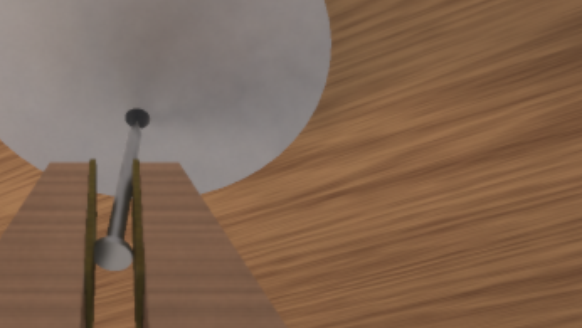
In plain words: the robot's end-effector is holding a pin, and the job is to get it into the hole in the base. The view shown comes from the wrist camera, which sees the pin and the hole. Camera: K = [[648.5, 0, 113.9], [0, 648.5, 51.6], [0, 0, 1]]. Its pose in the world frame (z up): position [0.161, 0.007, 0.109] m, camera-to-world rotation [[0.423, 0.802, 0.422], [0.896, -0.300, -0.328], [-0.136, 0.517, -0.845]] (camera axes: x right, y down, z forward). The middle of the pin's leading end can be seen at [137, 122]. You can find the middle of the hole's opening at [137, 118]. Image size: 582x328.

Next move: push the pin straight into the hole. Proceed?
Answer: Yes. It's lined up and straight, so slide it straight in.
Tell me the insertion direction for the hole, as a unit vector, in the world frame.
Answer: [0.00, 0.00, -1.00]
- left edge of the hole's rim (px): [125, 116]
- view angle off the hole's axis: 38°
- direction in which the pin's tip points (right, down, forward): [0.14, -0.51, 0.85]
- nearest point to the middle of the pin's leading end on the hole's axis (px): [137, 119]
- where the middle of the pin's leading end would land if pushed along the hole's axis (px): [137, 121]
